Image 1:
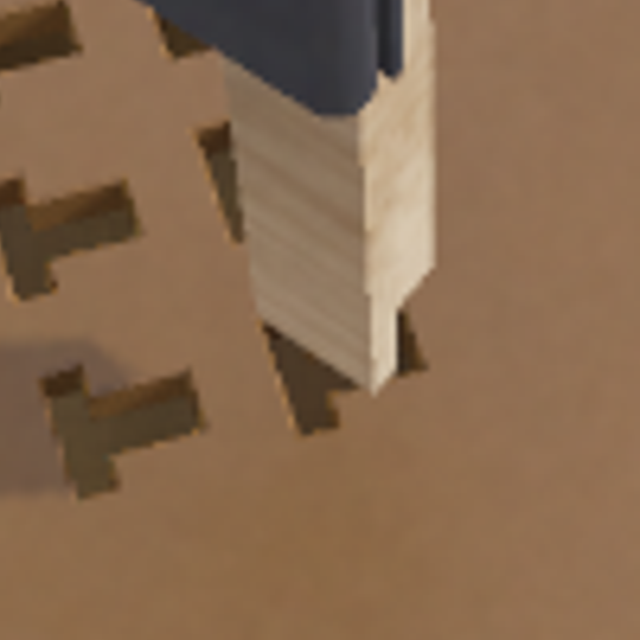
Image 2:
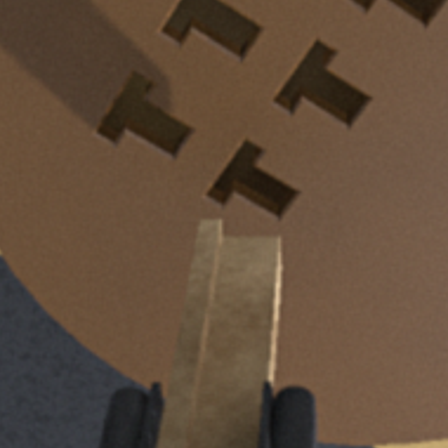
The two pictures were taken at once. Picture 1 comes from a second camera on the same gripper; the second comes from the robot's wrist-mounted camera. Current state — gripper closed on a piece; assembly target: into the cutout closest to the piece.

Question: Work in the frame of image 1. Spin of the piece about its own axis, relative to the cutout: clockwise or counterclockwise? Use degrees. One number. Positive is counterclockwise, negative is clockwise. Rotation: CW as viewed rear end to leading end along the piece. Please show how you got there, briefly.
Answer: Across its leading end, its midline runs from [308, 271] to [411, 340]
Matched to the cutout, that would run from [340, 251] to [379, 361]
So it's rolled about 36° counterclockwise
Final answer: 36
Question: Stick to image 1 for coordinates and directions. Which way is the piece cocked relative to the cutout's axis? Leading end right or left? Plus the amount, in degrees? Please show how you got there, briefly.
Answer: Leading end at [359, 305]
20 mm back along its center line: [351, 165]
If it were straight, that would be at [364, 162]
The difference has a component of 12.2 px left
At about 14.01 px/mm, that's 12.2 / 14.01 = 0.9 mm
Its rear end leans asin(0.9 / 20) = 3° that way, so its leading end points right
Final answer: Right, 3°
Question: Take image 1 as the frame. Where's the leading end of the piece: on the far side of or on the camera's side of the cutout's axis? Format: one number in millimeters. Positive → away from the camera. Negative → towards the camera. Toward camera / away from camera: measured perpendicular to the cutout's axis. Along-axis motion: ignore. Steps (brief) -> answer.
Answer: Image 1: leading end at [359, 305], cutout at [345, 357]
Image 2: leading end at [242, 250], cutout at [256, 187]
Let g be the gap along the axis, d the offset away from image 1's camera, and s the offset to the right in image 1
s ≈ 1.1 mm
In image 1 it looks 4.0 mm out along the axis: 0.48 g + 0.88 d = 4.0
In image 2 it looks 9.5 mm out along the axis: 0.48 g - 0.56 d + 0.68 s = 9.5
Solving: g = 14.4 mm, d = -3.3 mm
Final answer: -3.3
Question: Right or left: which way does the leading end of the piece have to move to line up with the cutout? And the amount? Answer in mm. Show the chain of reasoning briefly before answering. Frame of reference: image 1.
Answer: Leading end at [359, 305], cutout at [345, 357]
Gap along the axis ≈ 14.4 mm
Pushed straight in, it lands at [357, 392]
Its miss has a component of 12.5 px right
Scale that way ≈ 11.74 px/mm
Offset = 12.5 / 11.74 = 1.1 mm
Final answer: Left, 1.1 mm
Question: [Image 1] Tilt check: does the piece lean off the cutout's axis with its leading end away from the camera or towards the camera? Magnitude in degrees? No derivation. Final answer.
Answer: Away, 1°
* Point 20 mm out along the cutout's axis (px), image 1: [348, 229]
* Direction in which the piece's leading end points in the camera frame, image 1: [0.01, 0.28, 0.96]
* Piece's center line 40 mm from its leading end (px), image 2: [221, 413]
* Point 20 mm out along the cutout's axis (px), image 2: [254, 253]
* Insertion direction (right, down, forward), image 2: [-0.05, -0.59, 0.81]
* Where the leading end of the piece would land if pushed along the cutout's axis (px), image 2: [244, 203]
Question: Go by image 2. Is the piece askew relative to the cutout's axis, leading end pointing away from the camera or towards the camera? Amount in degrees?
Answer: Away, 1°
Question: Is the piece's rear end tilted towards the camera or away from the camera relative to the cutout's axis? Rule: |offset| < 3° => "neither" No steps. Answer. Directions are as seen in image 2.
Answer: neither
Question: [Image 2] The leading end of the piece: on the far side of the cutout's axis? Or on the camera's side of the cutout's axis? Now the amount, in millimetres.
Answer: Far side, 3.0 mm
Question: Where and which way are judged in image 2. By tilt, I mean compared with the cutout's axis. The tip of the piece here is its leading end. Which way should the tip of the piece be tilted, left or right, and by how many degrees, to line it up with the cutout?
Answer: Left, 2 degrees
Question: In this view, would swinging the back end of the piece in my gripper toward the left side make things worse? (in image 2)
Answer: Yes
